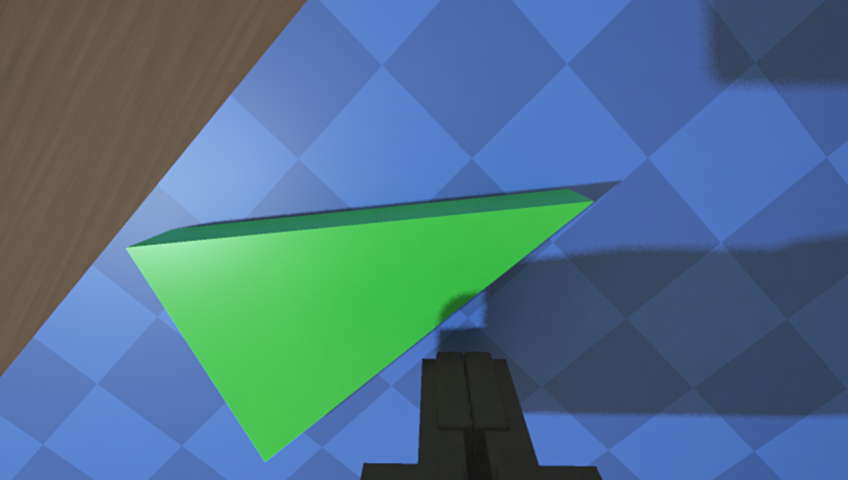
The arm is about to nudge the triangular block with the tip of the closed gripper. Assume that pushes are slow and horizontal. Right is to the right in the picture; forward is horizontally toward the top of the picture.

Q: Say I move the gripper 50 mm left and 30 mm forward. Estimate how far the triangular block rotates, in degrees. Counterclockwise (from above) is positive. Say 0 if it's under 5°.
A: 0

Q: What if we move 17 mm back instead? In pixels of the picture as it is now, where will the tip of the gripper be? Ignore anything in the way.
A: [461, 425]
